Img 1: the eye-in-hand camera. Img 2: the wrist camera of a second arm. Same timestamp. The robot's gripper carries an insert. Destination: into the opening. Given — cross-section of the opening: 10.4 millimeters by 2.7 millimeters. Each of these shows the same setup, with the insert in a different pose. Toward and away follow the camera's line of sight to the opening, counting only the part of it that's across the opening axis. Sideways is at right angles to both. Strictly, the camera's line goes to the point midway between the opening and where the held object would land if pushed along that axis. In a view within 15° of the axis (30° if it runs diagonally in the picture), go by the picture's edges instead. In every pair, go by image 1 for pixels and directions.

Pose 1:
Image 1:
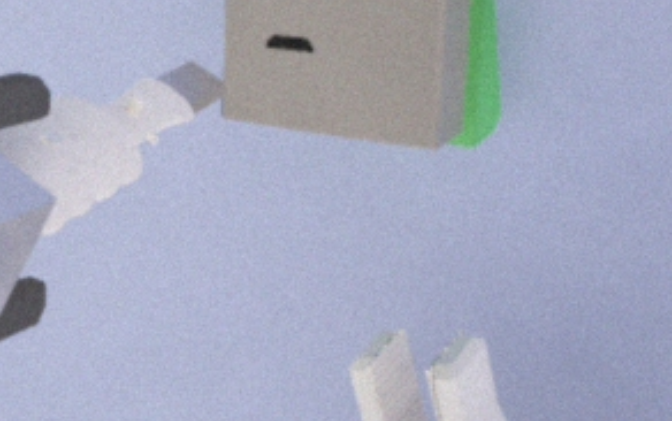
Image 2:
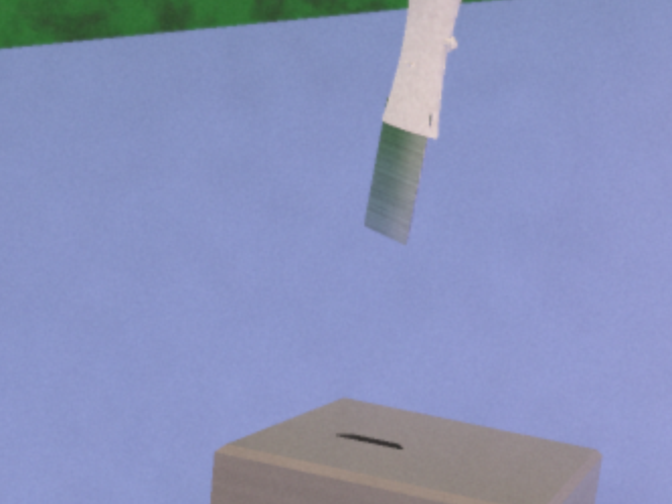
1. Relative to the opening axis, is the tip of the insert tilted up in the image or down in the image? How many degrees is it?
7° up

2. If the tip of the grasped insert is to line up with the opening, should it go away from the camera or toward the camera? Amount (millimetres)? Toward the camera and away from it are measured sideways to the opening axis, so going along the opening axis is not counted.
1 mm toward

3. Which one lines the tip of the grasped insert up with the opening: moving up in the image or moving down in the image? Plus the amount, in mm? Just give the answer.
1 mm up
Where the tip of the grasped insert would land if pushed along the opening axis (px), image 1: x=287, y=51

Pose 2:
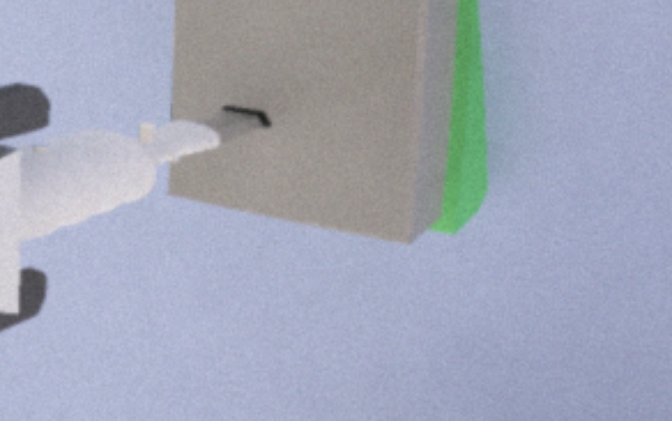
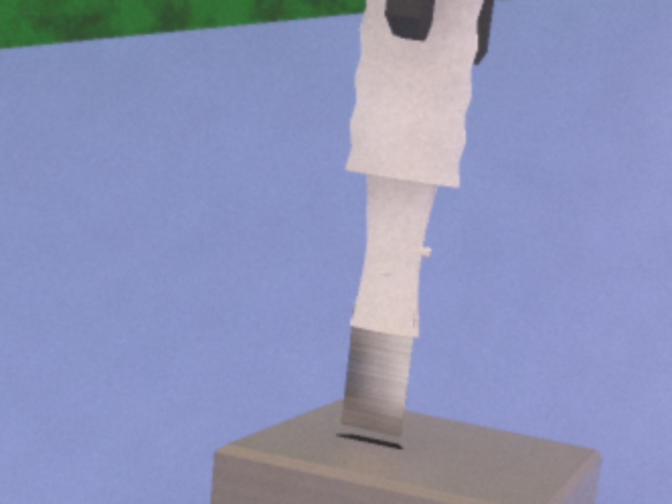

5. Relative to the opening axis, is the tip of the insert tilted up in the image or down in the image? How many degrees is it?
0°

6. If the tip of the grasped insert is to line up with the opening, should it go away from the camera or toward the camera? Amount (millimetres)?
0 mm

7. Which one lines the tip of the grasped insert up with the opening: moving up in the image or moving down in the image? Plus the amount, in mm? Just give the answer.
0 mm
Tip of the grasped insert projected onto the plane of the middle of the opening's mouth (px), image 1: x=243, y=116

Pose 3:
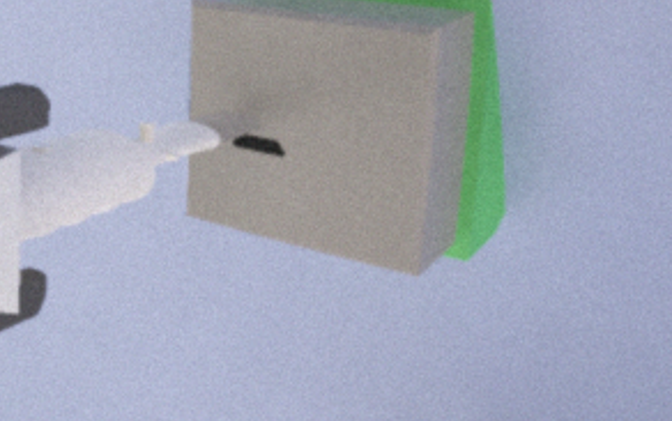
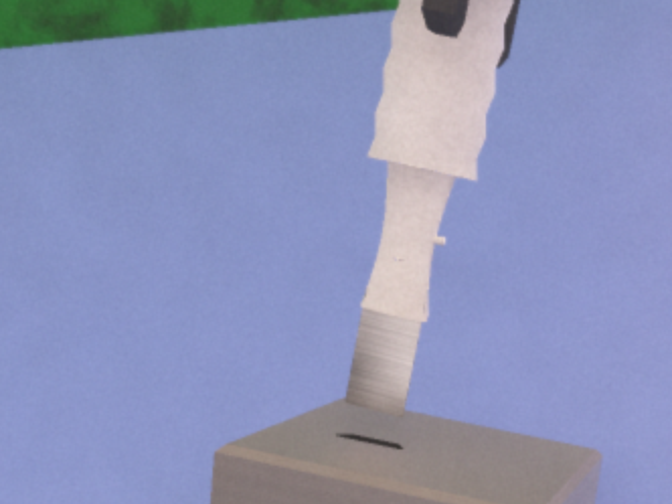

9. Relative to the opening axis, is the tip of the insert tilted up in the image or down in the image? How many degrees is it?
1° down

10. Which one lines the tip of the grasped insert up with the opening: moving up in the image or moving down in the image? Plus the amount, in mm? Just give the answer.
5 mm down
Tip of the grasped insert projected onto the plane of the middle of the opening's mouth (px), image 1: x=250, y=113
